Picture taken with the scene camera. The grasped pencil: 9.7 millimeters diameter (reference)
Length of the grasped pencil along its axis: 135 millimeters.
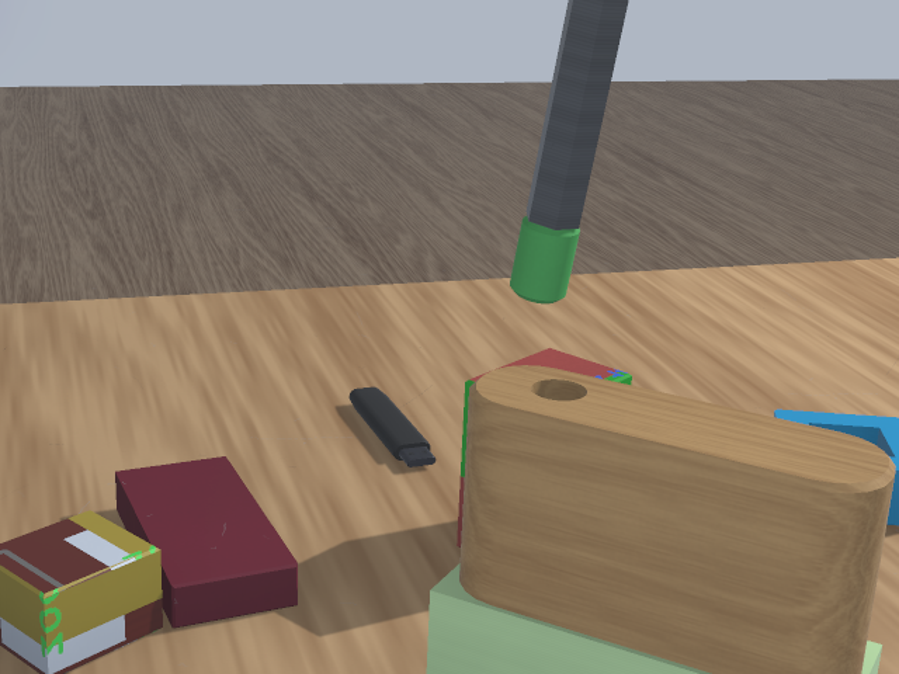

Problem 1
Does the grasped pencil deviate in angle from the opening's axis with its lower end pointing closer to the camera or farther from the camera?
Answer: farther

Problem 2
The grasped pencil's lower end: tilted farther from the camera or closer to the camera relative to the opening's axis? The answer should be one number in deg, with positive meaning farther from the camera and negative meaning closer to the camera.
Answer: +5

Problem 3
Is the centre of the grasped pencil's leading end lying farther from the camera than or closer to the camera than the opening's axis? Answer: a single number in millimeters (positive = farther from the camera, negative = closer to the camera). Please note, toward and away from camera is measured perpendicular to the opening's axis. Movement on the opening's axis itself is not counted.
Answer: -9.0

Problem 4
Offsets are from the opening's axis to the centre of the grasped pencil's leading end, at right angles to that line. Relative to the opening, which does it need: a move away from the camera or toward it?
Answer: away

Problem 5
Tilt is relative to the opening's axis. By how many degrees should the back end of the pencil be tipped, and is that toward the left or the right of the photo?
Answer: 7°, toward the left.

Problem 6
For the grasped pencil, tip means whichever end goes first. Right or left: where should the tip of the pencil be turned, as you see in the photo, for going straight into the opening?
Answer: right

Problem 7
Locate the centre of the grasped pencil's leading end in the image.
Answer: [536, 294]

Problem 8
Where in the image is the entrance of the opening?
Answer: [559, 389]

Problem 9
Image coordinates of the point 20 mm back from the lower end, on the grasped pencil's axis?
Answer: [560, 182]

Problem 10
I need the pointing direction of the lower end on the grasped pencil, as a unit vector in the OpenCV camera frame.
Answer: [-0.16, 0.89, 0.42]

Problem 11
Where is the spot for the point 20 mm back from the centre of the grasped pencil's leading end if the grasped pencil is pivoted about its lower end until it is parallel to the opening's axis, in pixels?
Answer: [544, 177]

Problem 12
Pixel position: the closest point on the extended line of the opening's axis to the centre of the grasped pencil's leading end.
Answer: [567, 280]

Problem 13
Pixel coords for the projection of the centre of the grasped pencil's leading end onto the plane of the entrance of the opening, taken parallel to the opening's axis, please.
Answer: [529, 407]
